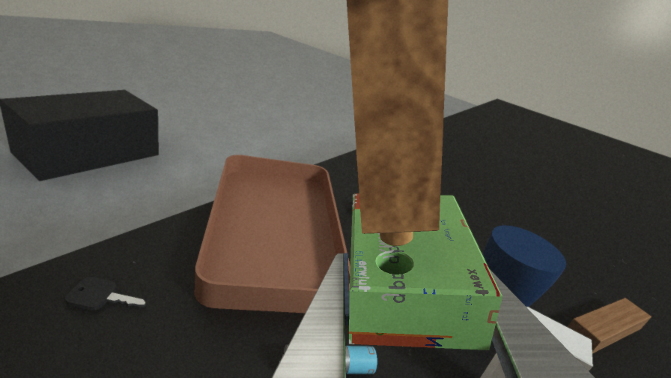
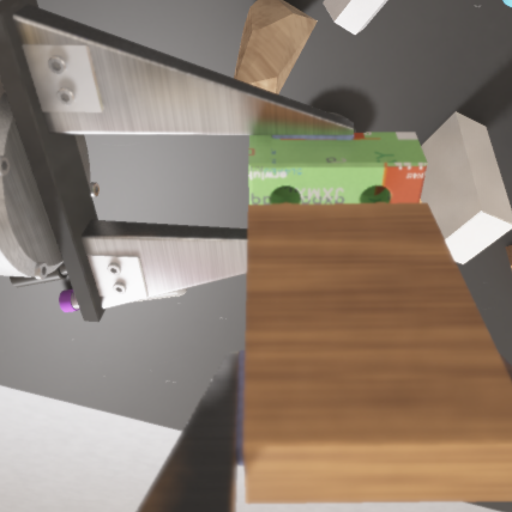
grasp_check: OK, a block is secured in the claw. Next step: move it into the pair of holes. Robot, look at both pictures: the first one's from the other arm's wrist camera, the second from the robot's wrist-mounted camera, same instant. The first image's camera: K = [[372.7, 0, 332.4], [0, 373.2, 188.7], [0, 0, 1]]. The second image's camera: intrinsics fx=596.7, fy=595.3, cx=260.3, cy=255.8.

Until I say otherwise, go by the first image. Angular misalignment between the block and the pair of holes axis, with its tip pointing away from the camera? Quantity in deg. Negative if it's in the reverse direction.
0
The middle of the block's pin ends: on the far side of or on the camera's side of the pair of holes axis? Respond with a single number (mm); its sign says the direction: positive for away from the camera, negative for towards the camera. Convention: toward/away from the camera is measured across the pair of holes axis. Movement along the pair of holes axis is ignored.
0
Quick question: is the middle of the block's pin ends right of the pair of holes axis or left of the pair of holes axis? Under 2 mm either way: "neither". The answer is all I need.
neither
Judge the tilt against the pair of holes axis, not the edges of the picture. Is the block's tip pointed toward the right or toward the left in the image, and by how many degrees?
Toward the right, 5°
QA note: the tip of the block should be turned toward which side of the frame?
Left
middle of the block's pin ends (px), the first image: x=392, y=212
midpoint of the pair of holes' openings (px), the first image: x=390, y=234
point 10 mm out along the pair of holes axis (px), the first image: x=393, y=198
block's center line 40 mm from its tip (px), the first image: x=388, y=34
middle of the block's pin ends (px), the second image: x=332, y=213
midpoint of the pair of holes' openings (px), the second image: x=330, y=199
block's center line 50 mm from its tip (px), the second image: x=363, y=363
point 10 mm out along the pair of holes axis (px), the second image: x=334, y=222
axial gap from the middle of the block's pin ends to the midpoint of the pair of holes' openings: 6 mm
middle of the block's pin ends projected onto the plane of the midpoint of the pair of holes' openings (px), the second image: x=330, y=199
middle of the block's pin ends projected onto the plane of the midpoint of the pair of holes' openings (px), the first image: x=390, y=234
